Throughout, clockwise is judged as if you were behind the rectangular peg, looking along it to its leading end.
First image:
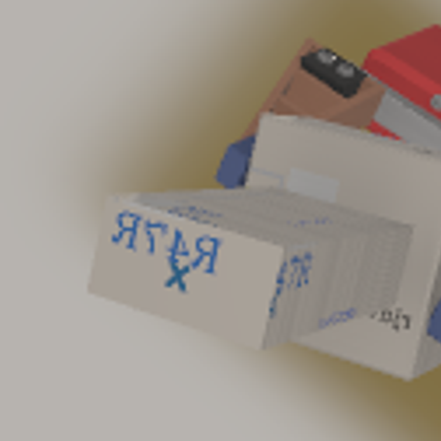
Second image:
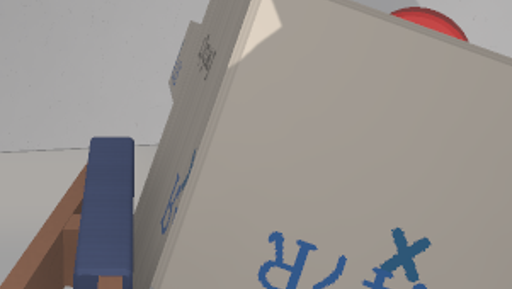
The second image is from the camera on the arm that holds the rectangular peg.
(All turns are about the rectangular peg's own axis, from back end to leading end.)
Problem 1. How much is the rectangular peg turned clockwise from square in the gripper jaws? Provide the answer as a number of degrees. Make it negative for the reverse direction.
19
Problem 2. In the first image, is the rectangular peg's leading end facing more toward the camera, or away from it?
toward
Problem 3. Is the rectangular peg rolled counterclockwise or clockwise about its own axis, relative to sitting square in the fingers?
clockwise
